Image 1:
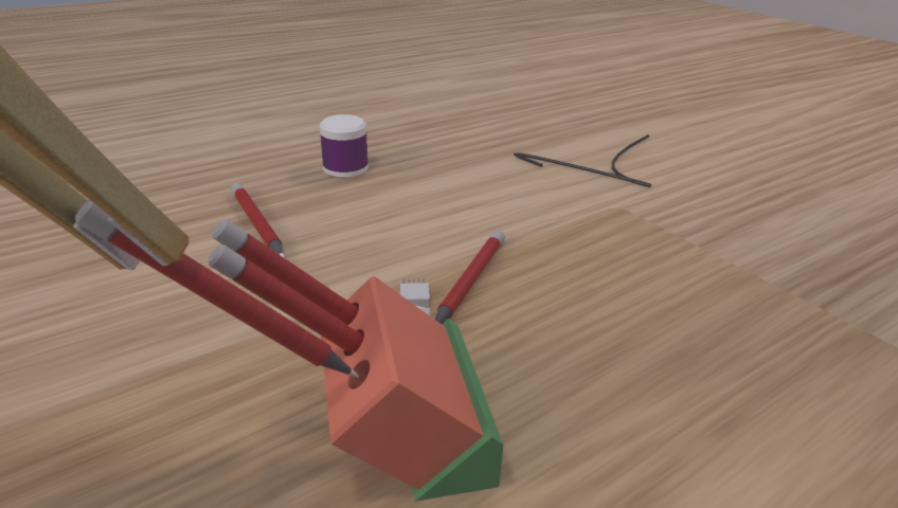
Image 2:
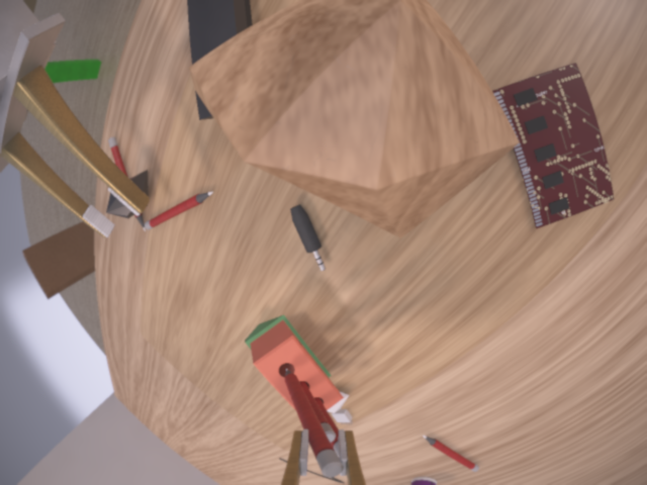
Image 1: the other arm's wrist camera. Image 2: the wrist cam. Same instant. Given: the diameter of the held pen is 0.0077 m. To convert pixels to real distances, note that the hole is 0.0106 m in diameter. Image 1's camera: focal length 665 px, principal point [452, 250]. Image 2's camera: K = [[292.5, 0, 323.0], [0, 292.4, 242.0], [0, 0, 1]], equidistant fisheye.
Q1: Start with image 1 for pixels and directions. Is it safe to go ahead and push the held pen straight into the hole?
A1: Yes. It's lined up and straight, so slide it straight in.
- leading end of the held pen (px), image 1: [357, 376]
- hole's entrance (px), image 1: [358, 374]
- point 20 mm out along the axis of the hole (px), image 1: [311, 345]
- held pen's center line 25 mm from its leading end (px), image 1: [297, 340]
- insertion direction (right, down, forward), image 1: [0.67, 0.54, 0.51]
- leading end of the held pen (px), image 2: [286, 369]
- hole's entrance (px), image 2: [286, 370]
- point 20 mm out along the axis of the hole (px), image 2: [292, 384]
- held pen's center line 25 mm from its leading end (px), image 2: [294, 386]
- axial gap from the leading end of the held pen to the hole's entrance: 0.2 mm
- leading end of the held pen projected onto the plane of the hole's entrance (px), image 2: [286, 369]
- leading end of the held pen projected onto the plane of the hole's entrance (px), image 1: [358, 376]
